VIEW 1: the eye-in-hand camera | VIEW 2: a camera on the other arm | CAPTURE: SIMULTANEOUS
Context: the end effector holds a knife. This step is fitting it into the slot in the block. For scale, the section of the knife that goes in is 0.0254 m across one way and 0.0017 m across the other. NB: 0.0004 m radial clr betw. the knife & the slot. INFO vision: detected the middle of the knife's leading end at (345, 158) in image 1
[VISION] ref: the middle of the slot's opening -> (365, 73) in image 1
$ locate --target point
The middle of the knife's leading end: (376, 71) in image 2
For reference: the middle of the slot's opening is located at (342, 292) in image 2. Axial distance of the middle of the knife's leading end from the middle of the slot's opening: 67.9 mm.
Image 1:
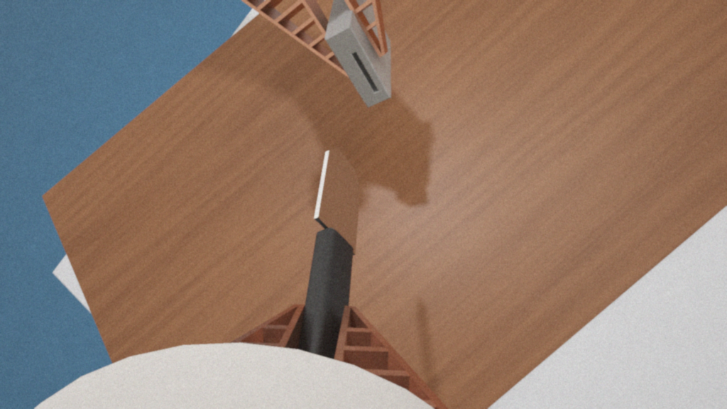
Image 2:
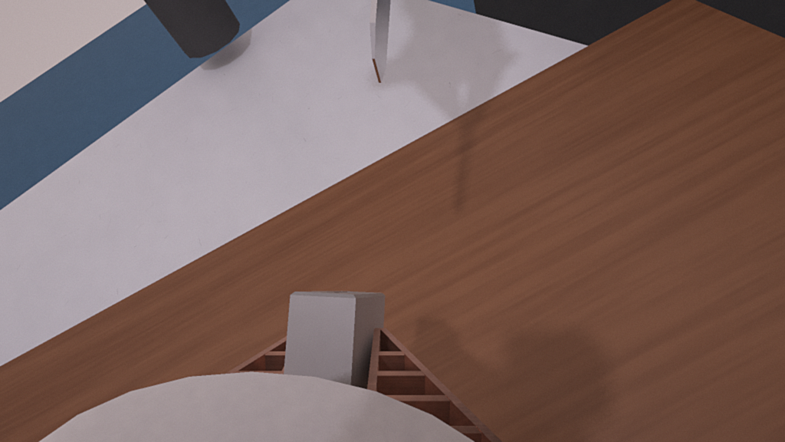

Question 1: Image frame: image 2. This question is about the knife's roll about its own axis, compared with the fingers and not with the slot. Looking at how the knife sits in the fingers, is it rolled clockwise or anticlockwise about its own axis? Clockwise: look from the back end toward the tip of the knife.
Anticlockwise

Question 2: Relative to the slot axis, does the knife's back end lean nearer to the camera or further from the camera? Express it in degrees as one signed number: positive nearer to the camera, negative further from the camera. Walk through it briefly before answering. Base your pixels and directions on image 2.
If it were straight, the knife would be seen about 118° from end-on
It's seen about 118° from end-on
Its back end leans 118 - 118 = 0°
Final answer: 0

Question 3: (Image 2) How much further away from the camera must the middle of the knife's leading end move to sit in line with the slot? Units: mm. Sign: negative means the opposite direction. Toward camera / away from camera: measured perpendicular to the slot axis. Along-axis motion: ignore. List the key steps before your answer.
Image 2: tip at (376, 71), slot at (342, 292)
Image 1: tip at (345, 158), slot at (365, 73)
Let g be the gap along the axis, d the offset away from image 2's camera, and s the offset to the right in image 2
s ≈ 6.4 mm
In image 2 it looks 67.8 mm out along the axis: 1.0 g + 0.02 d = 67.8
In image 1 it looks -6.1 mm across the axis (right is positive): 0.7 d - 0.71 s = -6.1
Solving: g = 67.8 mm, d = -2.2 mm
Final answer: +2.2

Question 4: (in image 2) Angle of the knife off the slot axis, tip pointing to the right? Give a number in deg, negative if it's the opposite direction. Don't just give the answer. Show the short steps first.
Tip at (376, 71)
20 mm back along its center line: (381, 12)
If it were straight, that would be at (380, 12)
The difference has a component of 1.0 px to the right
At about 3.15 px/mm, that's 1.0 / 3.15 = 0.3 mm
Its back end leans asin(0.3 / 20) = 1° that way, so its tip points to the left
Final answer: -1
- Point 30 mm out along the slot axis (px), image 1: (363, 104)
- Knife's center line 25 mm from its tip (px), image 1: (340, 201)
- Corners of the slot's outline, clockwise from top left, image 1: (351, 54), (355, 52), (378, 91), (374, 93)
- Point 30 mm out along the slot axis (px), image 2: (348, 190)
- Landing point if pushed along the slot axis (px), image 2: (364, 293)
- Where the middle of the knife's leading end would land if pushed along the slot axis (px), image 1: (354, 77)

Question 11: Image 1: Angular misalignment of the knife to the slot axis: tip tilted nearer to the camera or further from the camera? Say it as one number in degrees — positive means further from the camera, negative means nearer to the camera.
-1

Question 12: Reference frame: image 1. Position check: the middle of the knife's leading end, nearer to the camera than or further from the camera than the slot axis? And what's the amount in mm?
3.0 mm further
